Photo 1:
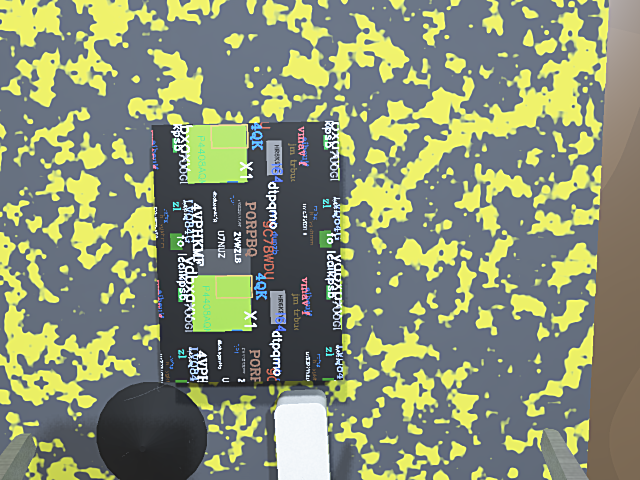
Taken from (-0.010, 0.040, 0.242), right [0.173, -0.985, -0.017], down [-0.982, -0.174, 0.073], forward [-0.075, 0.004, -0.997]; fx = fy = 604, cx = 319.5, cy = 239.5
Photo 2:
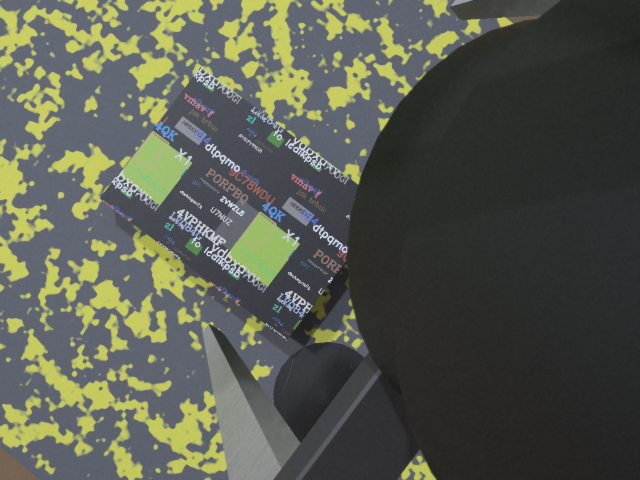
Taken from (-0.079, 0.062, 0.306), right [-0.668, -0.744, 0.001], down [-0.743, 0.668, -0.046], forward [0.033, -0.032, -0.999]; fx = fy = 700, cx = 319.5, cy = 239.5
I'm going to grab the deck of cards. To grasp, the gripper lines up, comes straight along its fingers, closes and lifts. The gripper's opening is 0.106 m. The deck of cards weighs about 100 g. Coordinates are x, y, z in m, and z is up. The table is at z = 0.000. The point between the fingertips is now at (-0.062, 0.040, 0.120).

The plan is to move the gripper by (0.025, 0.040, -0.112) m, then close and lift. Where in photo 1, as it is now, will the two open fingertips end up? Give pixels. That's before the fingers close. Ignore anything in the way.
(80, 247) and (351, 243)

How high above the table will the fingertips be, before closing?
0.008 m

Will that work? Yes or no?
Yes

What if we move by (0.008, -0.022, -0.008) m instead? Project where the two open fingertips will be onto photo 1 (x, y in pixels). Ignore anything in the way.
(152, 409) and (635, 405)
